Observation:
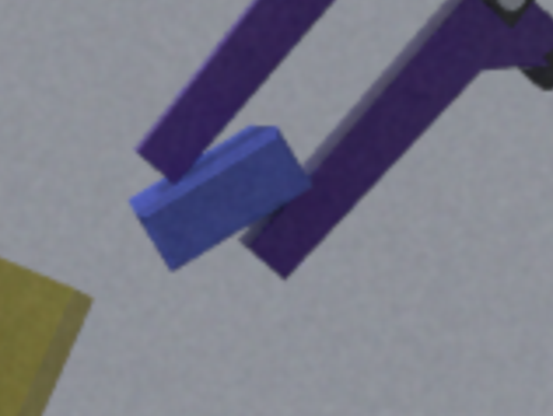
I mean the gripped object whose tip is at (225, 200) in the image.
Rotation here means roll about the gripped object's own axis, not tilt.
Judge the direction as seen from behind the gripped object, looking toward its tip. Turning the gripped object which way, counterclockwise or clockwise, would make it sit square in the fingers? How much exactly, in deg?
Clockwise, 18 degrees
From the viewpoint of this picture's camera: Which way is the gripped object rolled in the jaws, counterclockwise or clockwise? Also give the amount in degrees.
Clockwise, 18 degrees
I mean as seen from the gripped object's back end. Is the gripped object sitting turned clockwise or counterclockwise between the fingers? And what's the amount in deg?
Counterclockwise, 18 degrees
